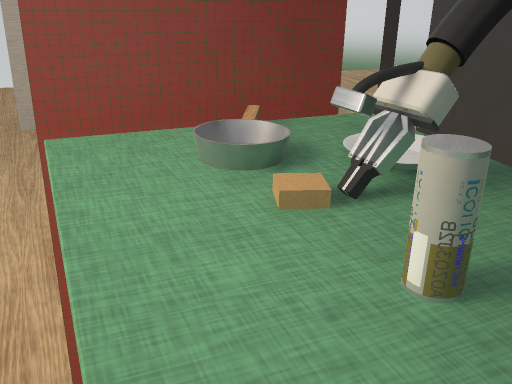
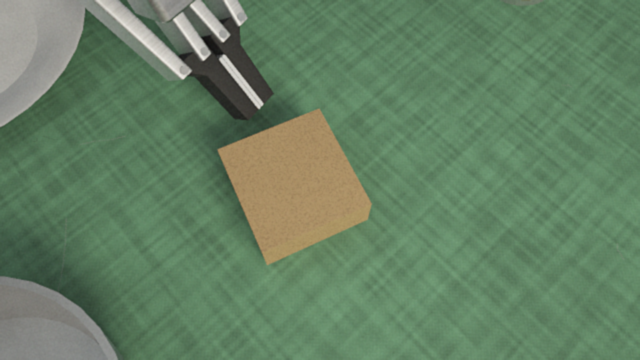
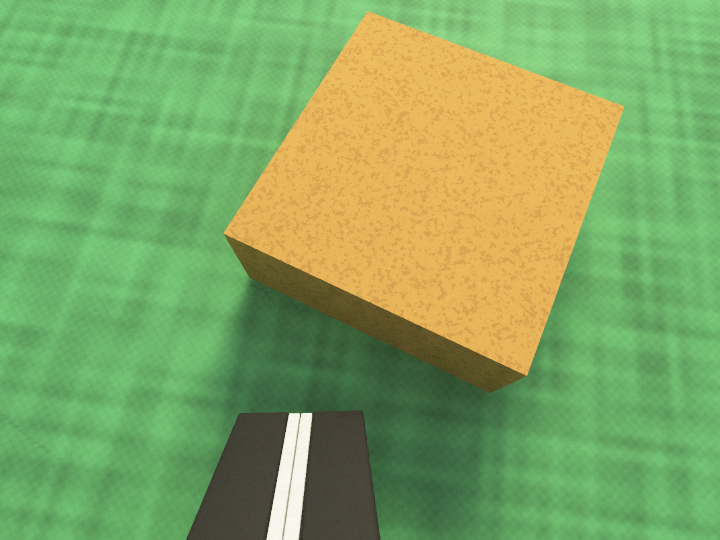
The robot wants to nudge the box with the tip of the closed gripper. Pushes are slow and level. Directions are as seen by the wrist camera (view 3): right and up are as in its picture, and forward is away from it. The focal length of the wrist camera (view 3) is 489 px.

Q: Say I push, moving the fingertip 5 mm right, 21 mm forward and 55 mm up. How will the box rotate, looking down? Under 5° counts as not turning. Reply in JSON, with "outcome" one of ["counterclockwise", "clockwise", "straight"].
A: {"outcome": "clockwise"}

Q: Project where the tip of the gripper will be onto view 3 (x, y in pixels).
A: (336, 183)

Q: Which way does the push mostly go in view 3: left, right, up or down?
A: up

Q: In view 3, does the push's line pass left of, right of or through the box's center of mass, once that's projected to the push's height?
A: Left of it
